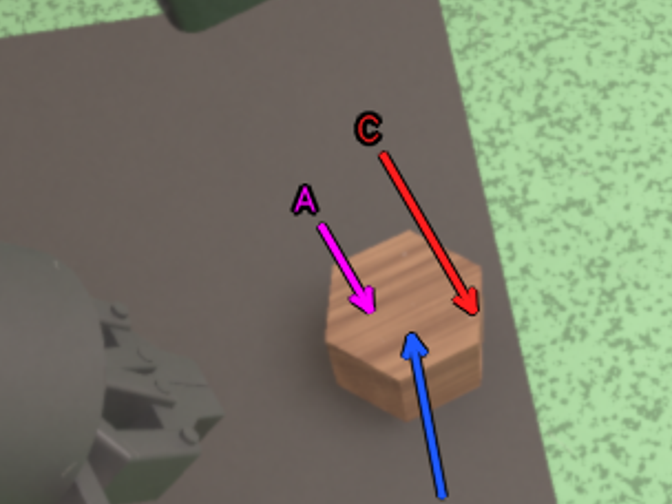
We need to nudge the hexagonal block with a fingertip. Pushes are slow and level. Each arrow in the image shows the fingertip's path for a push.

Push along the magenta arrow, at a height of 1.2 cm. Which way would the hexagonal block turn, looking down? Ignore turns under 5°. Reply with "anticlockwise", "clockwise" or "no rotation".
anticlockwise
